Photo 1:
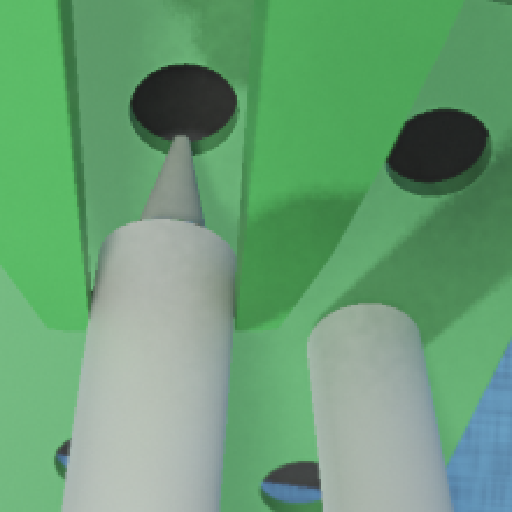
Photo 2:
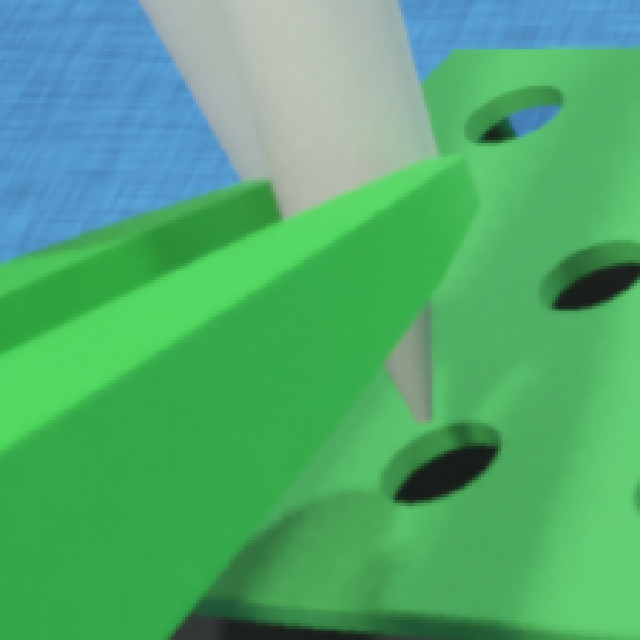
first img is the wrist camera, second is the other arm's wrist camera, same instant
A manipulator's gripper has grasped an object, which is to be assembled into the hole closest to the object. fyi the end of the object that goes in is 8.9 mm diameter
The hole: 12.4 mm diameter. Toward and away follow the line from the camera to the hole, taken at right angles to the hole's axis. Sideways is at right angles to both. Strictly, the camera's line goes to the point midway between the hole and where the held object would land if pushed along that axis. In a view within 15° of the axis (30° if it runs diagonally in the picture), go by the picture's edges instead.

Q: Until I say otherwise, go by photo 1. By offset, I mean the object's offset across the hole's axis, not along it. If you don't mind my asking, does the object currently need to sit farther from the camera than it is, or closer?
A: closer
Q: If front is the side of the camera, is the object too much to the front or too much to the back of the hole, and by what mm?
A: Too much to the back, 0.7 mm.
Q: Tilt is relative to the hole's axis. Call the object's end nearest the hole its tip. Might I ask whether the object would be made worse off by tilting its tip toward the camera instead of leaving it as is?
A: Yes
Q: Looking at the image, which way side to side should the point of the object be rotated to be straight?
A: Left
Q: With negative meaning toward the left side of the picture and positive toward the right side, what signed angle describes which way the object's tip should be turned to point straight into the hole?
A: -5°
